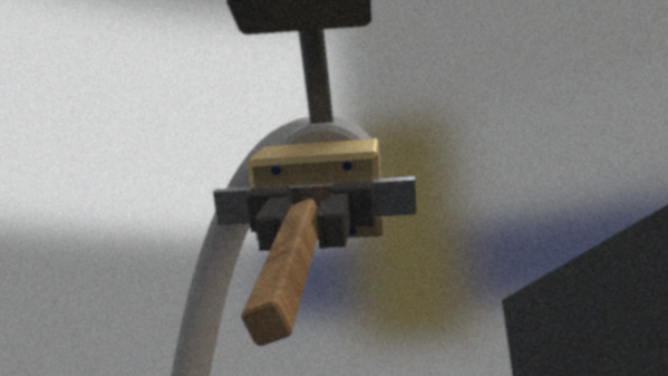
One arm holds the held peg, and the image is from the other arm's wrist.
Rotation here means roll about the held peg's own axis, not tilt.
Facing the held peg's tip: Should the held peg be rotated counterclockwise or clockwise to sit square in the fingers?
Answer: clockwise
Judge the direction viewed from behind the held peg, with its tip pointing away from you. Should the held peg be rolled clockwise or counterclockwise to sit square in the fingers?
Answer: counterclockwise
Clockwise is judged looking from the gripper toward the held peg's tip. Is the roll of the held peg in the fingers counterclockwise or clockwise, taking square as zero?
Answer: clockwise
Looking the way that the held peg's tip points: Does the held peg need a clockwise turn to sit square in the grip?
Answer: no
